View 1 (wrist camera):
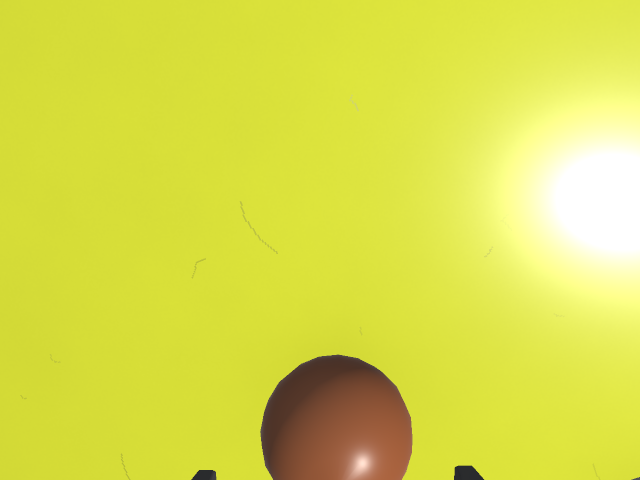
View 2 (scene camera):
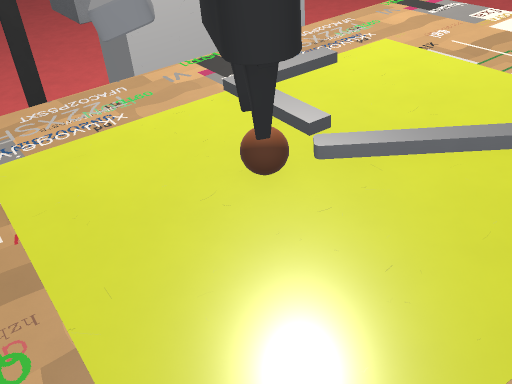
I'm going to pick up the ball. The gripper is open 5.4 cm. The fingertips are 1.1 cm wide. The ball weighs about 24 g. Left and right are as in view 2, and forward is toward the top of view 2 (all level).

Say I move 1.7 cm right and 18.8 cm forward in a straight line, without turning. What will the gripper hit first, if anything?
Nothing
